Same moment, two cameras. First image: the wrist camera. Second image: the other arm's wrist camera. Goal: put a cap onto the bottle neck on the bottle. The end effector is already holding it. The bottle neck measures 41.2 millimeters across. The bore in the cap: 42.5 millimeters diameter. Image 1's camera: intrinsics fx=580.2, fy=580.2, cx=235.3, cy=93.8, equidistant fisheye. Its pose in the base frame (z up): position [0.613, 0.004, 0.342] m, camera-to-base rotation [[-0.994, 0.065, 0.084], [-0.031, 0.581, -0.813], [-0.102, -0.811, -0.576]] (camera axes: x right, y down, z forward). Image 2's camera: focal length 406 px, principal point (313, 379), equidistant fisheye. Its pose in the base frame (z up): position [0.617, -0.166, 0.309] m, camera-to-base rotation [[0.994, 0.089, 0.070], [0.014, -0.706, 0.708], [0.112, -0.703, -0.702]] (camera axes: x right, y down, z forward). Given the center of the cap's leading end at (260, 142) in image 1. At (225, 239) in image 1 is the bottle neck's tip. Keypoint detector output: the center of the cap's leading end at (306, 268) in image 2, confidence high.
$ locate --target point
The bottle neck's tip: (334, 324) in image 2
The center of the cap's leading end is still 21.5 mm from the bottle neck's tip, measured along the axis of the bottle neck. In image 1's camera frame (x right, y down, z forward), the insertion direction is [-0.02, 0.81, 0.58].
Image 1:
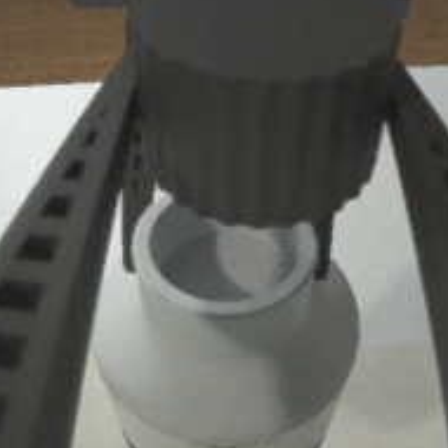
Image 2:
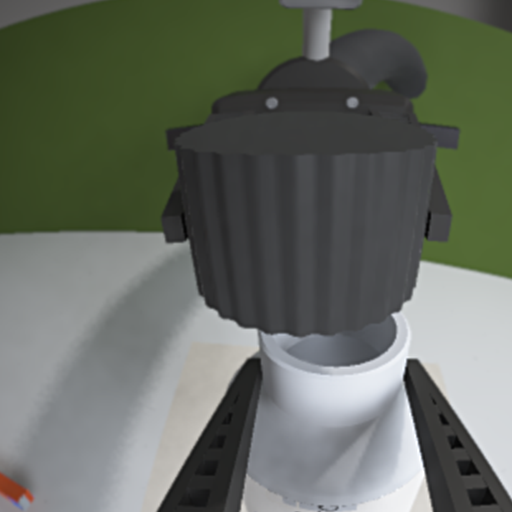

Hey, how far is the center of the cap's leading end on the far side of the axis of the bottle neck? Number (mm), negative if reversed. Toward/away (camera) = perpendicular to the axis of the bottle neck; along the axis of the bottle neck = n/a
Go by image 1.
8.2

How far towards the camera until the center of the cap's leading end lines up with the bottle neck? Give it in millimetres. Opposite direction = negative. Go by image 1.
8.2
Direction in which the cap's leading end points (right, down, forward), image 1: [-0.01, 0.82, 0.58]
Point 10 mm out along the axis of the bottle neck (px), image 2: (335, 292)
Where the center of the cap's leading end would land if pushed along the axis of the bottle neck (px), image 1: (256, 213)
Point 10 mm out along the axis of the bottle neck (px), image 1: (225, 208)
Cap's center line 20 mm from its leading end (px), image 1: (264, 59)
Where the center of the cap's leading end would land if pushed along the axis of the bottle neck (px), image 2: (307, 343)
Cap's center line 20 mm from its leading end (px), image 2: (306, 182)

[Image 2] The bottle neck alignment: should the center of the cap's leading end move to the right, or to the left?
Right
